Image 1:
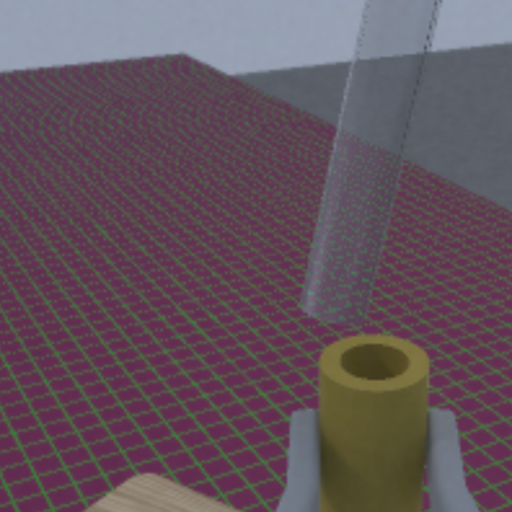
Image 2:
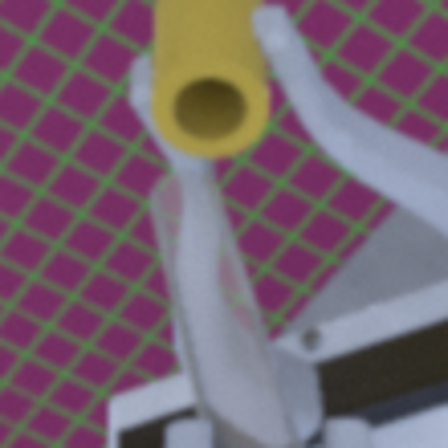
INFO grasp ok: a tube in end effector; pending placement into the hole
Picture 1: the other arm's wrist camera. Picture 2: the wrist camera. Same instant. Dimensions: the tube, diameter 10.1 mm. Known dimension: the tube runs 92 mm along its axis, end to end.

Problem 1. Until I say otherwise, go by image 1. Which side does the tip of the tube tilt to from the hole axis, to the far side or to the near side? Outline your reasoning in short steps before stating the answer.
If it were straight, the tube would be seen about 62° from end-on
It's seen about 71° from end-on
Its rear end leans 71 - 62 = 9° to the far side, so its tip points to the near side
Final answer: Near side
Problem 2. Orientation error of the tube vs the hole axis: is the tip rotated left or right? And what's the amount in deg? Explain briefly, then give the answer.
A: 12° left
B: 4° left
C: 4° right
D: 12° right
Tip at x=332, y=311
30 mm back along its center line: x=377, y=113
If it were straight, that would be at x=333, y=115
The difference has a component of 43.9 px right
At about 7.28 px/mm, that's 43.9 / 7.28 = 6.0 mm
Its rear end leans asin(6.0 / 30) = 12° that way, so its tip points left
Final answer: A
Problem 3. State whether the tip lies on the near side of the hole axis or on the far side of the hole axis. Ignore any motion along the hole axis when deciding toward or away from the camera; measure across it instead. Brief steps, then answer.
Image 1: tip at x=332, y=311, hole at x=374, y=361
Image 2: tip at x=184, y=200, hole at x=209, y=109
Let g be the gap along the axis, d the offset away from image 1's camera, and s the offset to the right in image 1
s ≈ -6.5 mm
In image 1 it looks 7.1 mm out along the axis: 0.86 g + 0.51 d + 0.01 s = 7.1
In image 2 it looks 13.1 mm out along the axis: 0.55 g - 0.77 d - 0.33 s = 13.1
Solving: g = 11.8 mm, d = -5.8 mm
Final answer: Near side
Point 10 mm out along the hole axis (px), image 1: x=376, y=305
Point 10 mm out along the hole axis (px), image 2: x=210, y=148
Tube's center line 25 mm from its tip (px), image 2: x=206, y=278
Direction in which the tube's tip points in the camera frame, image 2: [-0.12, -0.38, 0.92]
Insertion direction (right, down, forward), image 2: [0.00, -0.58, 0.82]
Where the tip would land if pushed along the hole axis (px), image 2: x=185, y=153
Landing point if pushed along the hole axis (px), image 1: x=332, y=380
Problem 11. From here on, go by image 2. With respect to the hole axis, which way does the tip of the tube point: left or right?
Left
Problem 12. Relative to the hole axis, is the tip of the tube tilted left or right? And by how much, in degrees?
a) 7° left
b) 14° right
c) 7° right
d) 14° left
a
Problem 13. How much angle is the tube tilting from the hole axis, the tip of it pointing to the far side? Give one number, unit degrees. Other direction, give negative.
13
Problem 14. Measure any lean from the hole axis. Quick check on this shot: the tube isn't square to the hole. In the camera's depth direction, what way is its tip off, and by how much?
Away from the camera, 13°
